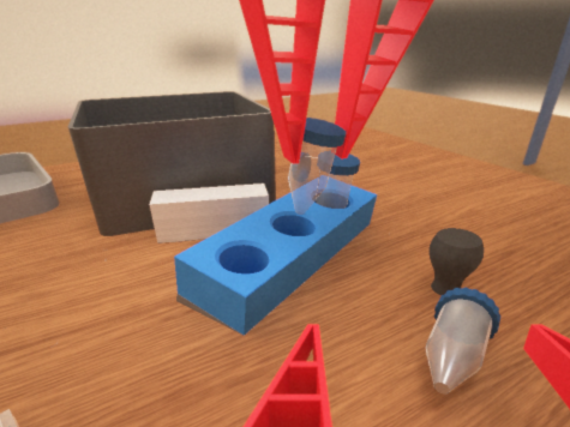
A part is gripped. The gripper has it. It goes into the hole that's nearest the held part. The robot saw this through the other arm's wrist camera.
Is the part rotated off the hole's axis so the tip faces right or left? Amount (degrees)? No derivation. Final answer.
5.1° left
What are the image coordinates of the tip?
(299, 212)
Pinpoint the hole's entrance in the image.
(294, 223)
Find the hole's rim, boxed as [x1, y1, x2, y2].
[272, 212, 315, 234]
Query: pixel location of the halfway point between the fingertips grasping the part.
(315, 157)
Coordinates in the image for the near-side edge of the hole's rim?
(292, 234)
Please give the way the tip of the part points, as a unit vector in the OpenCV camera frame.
[-0.19, 0.80, 0.56]
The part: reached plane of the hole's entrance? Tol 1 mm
No
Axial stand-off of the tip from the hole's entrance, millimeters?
7.3 mm
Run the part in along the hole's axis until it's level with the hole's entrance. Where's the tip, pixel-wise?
(298, 223)
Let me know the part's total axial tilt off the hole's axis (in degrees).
5.2
